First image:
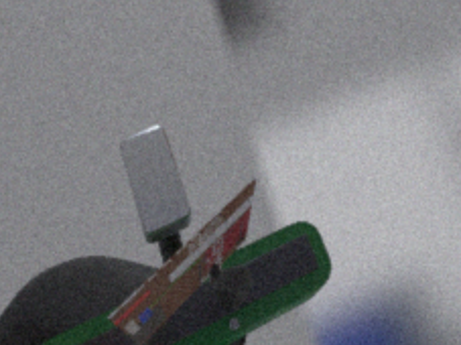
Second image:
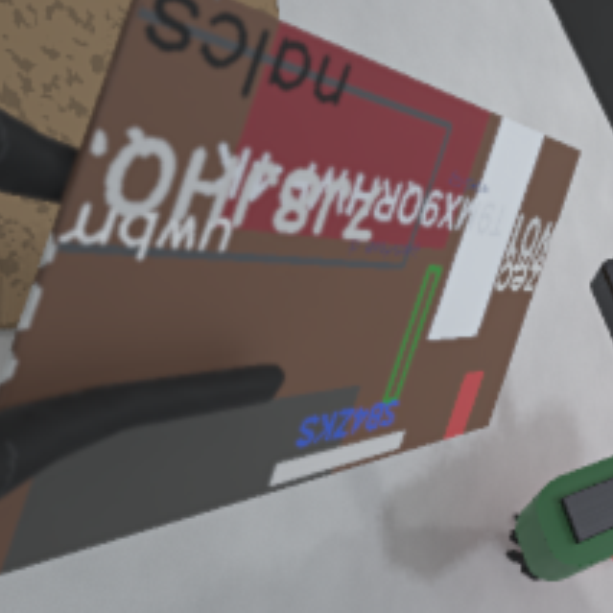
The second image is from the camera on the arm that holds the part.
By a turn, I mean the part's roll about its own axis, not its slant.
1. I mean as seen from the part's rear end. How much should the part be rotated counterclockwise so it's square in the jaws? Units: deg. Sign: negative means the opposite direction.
+20

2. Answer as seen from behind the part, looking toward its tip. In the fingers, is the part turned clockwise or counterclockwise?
Clockwise

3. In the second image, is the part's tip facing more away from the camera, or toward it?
Away

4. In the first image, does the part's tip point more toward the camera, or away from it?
Toward

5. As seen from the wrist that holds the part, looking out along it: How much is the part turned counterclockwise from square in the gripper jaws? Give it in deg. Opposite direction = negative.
-20
